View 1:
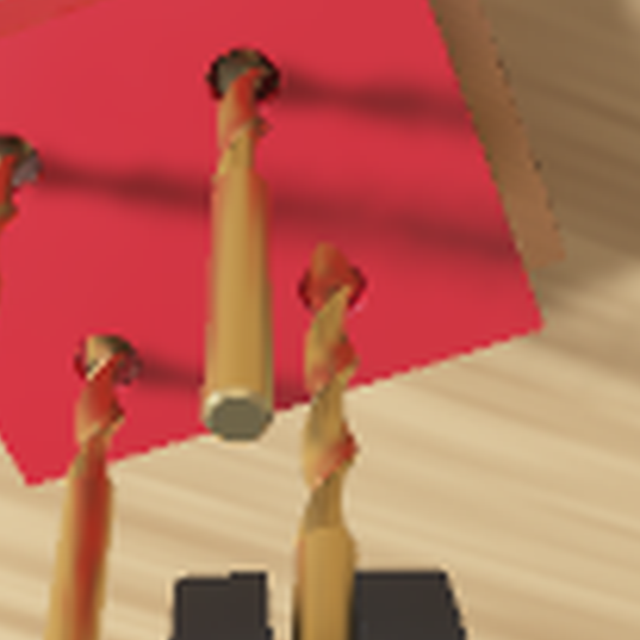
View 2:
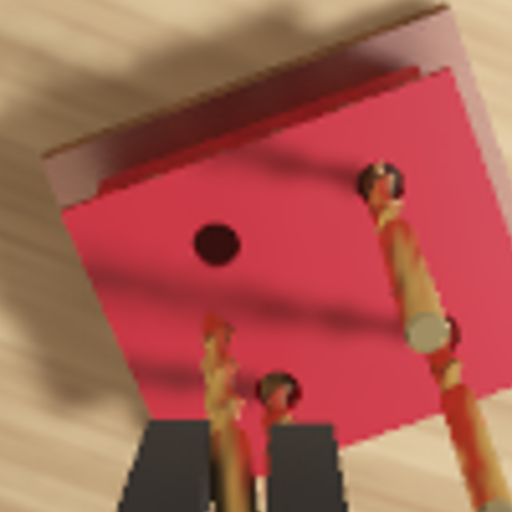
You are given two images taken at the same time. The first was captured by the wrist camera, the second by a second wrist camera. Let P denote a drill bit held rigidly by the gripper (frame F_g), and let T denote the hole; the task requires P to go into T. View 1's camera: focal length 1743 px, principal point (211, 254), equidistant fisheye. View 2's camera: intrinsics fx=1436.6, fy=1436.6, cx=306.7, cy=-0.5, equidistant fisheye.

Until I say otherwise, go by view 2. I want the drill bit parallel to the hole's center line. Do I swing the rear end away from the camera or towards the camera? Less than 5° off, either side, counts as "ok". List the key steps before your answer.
If it were straight, the drill bit would be seen about 23° from end-on
It's seen about 20° from end-on
Its rear end leans 23 - 20 = 3° towards the camera, so its leading end points away from the camera
Answer: ok
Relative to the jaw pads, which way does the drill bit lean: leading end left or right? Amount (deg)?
left, 5°
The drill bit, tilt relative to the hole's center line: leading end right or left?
left
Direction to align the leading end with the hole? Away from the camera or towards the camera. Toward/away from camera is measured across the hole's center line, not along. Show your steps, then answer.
View 2: leading end at (218, 325), hole at (215, 245)
View 1: leading end at (334, 260), hole at (333, 289)
Let g be the gap along the axis, d the offset away from view 2's camera, and s the offset to the right in view 2
s ≈ 0.8 mm
In view 2 it looks 10.7 mm out along the axis: 0.34 g + 0.94 d - 0.01 s = 10.7
In view 1 it looks -2.7 mm out along the axis: 0.53 g - 0.84 d - 0.11 s = -2.7
Solving: g = 8.3 mm, d = 8.4 mm
Answer: towards
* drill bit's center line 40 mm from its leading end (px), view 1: (326, 565)
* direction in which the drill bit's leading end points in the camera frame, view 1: [0.07, -0.55, 0.83]
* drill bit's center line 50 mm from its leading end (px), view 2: (233, 491)
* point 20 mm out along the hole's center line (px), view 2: (212, 298)
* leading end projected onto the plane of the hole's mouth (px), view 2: (219, 302)
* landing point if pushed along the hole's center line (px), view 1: (330, 215)
